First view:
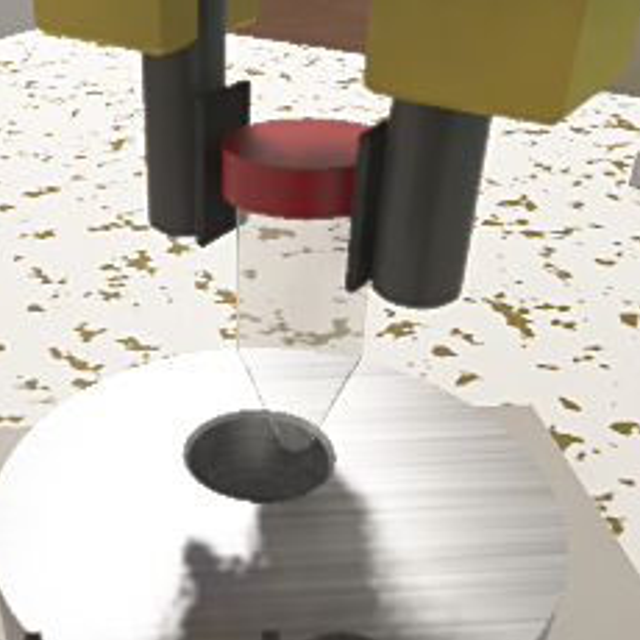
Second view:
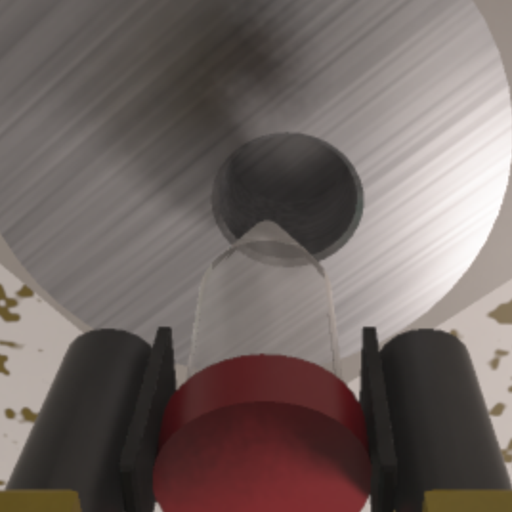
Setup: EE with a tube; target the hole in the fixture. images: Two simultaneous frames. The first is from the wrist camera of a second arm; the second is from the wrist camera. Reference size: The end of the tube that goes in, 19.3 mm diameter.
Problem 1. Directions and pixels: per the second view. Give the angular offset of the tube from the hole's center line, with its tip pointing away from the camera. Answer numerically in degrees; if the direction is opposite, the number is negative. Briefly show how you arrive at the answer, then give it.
If it were straight, the tube would be seen about 31° from end-on
It's seen about 32° from end-on
Its back end leans 32 - 31 = 1° further from the camera, so its tip points nearer to the camera
So: -1
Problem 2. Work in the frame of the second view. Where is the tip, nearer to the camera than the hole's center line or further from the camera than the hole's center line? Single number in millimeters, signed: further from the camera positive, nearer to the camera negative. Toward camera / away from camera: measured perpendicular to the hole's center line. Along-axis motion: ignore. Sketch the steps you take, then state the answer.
The second view: tip at (266, 233), hole at (287, 202)
The first view: tip at (295, 442), hole at (258, 452)
Let g be the gap along the axis, d the offset away from the second view's camera, and s the offset to the right in the second view
s ≈ -3.2 mm
In the second view it looks 5.2 mm out along the axis: 0.47 g + 0.88 d + 0.02 s = 5.2
In the first view it looks 1.9 mm out along the axis: 0.79 g + 0.49 d + 0.36 s = 1.9
Solving: g = 0.2 mm, d = 5.9 mm
So: 5.9
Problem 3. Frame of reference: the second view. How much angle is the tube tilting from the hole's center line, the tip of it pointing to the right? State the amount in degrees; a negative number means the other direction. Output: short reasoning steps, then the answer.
Tip at (266, 233)
30 mm back along its center line: (265, 356)
If it were straight, that would be at (257, 352)
The difference has a component of 8.2 px to the right
At about 7.74 px/mm, that's 8.2 / 7.74 = 1.1 mm
Its back end leans asin(1.1 / 30) = 2° that way, so its tip points to the left
So: -2
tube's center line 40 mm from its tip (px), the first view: (305, 208)
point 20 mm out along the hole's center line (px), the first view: (262, 346)
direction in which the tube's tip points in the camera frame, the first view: [0.03, 0.84, 0.55]
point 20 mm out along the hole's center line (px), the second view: (285, 271)
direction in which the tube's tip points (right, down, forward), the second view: [-0.03, -0.44, 0.90]
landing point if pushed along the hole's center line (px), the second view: (266, 232)
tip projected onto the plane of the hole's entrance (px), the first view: (295, 443)
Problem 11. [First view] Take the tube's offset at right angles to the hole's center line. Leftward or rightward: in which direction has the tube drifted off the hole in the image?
Rightward
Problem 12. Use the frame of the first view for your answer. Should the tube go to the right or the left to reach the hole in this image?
The left
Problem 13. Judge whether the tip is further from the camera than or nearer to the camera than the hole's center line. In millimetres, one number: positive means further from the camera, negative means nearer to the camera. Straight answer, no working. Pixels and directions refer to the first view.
3.0
